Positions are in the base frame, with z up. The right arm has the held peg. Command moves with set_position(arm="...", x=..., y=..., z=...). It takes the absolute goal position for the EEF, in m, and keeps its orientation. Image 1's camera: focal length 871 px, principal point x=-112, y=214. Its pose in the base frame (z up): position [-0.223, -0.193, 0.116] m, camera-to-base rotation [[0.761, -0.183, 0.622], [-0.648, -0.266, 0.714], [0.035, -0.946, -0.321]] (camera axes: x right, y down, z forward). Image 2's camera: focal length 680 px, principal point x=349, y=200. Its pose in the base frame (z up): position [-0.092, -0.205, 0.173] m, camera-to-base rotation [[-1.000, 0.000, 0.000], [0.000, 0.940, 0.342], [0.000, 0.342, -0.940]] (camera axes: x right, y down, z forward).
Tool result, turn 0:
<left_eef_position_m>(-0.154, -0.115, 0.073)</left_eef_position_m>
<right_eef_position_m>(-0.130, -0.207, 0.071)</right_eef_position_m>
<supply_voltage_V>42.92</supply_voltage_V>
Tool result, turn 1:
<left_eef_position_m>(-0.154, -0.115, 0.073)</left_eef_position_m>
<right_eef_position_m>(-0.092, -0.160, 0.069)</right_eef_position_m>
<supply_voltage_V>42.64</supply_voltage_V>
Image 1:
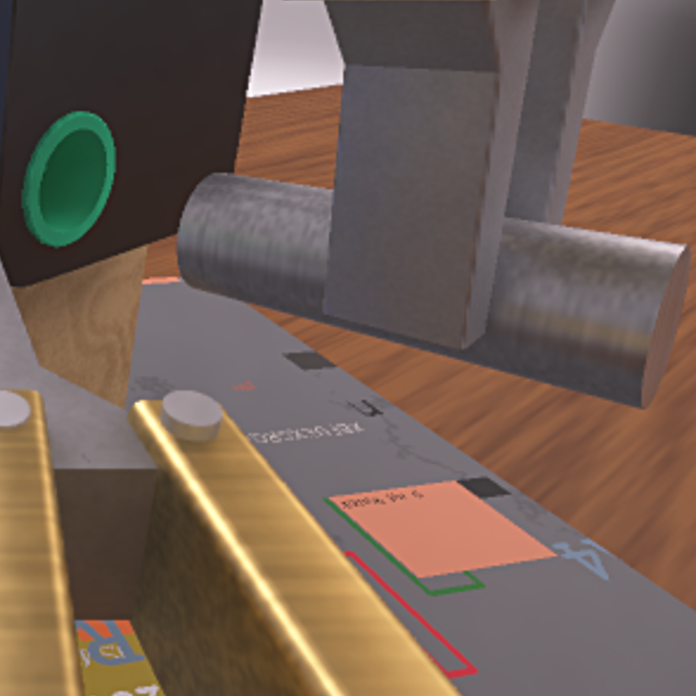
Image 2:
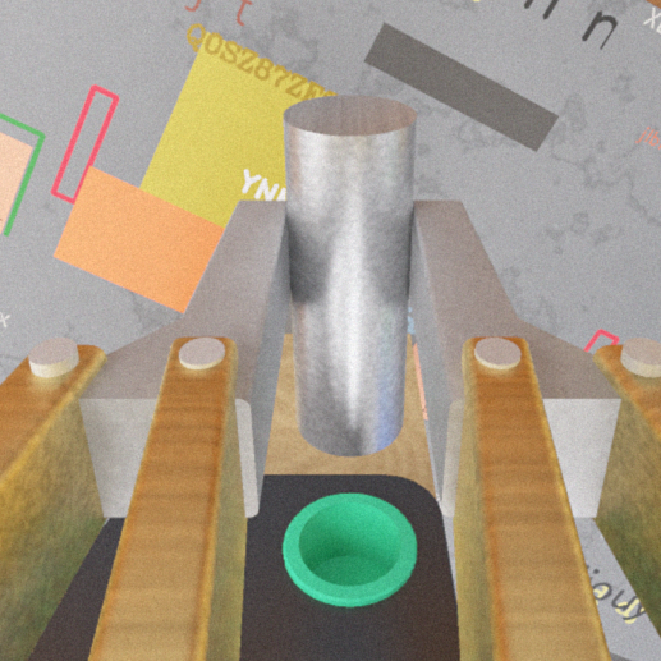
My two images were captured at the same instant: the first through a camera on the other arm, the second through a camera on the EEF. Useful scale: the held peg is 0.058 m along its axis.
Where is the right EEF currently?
(-0.092, -0.160, 0.069)
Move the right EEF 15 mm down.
set_position(arm="right", x=-0.092, y=-0.160, z=0.054)
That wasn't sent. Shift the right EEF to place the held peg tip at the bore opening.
set_position(arm="right", x=-0.092, y=-0.132, z=0.071)
